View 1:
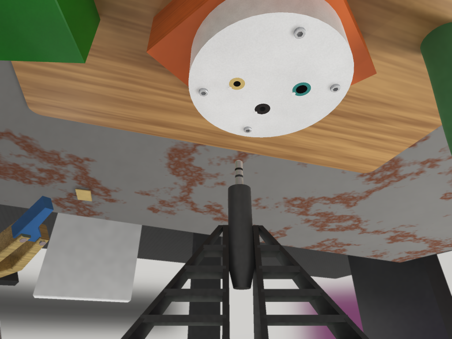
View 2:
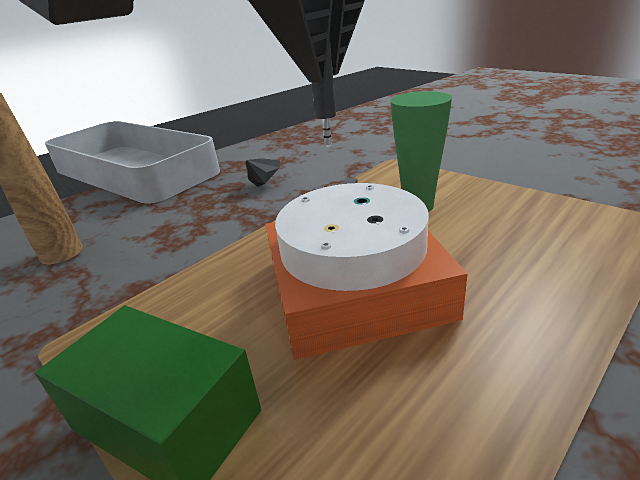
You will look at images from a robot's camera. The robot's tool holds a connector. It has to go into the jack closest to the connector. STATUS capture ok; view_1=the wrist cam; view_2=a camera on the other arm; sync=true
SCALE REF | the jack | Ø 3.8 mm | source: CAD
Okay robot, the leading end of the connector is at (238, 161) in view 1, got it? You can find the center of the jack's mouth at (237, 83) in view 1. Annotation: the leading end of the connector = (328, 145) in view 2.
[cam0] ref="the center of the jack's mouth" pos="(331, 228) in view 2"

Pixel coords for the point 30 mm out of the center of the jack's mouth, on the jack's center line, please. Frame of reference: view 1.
(238, 129)
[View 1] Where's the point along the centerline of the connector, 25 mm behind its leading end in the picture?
(239, 213)
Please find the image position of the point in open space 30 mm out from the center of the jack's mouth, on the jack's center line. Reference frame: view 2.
(326, 176)
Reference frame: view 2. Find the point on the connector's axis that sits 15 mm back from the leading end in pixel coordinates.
(325, 113)
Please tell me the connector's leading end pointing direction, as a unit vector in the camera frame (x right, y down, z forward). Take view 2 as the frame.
[0.10, 0.85, 0.52]
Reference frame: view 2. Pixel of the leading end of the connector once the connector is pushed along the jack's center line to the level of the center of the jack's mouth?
(336, 229)
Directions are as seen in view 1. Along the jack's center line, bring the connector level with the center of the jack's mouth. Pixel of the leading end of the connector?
(236, 87)
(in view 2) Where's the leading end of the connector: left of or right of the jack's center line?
Right
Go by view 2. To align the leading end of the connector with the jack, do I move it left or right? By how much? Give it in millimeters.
2 mm left
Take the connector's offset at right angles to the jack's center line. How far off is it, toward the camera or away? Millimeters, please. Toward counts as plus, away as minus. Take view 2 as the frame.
+1 mm
